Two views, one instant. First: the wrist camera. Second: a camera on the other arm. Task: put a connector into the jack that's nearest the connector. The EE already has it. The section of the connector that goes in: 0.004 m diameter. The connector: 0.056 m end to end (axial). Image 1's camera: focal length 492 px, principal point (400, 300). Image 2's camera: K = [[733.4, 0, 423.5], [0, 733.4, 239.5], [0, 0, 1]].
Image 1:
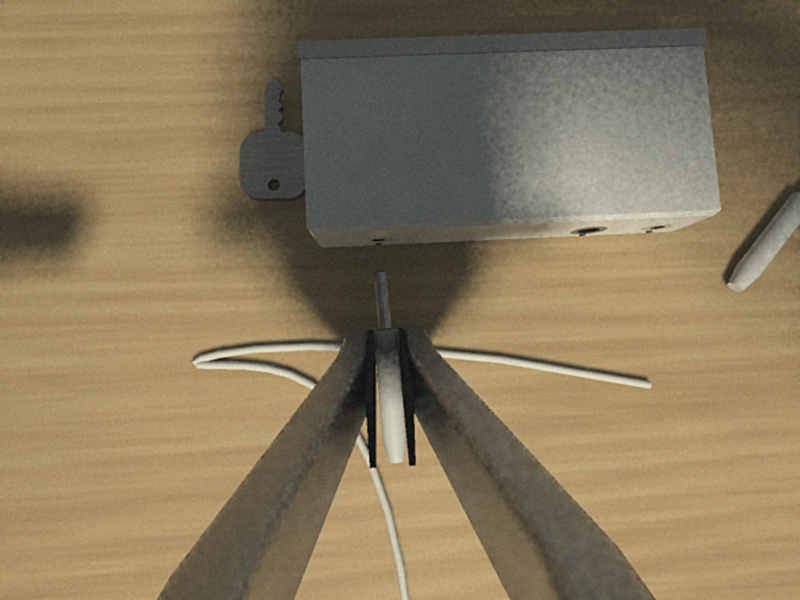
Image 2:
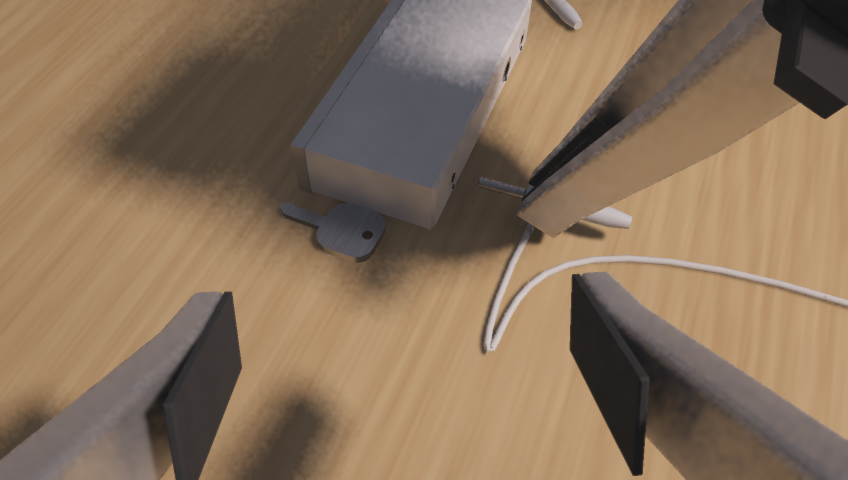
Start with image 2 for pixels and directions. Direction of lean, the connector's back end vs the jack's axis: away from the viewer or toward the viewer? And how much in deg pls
1° away

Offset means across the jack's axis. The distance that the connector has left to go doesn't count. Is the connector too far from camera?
No

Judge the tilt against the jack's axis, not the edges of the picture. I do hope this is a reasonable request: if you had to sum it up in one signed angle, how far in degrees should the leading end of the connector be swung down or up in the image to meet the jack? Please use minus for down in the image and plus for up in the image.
+2°

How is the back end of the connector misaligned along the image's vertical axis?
Tilted up
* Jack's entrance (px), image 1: (378, 240)
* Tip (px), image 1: (379, 270)
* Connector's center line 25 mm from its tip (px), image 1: (387, 354)
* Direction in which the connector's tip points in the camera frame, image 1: [-0.09, -0.99, 0.08]
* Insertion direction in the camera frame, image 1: [-0.05, -0.99, 0.09]
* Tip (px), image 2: (478, 181)
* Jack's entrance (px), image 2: (453, 177)
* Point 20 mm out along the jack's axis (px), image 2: (504, 193)
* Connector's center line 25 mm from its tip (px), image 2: (544, 199)
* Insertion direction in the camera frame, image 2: [-0.93, -0.30, 0.21]
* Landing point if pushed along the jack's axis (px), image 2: (453, 174)
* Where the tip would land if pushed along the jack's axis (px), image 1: (378, 238)
